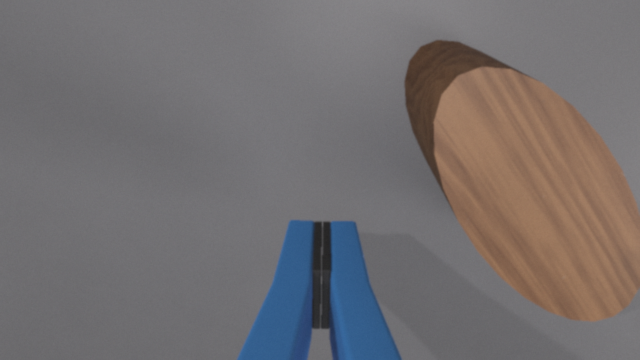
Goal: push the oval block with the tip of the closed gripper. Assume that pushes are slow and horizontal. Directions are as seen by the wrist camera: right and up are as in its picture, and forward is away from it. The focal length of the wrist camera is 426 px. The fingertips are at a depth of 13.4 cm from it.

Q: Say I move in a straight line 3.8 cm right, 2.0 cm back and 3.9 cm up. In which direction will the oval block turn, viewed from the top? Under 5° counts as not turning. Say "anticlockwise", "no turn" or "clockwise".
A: clockwise
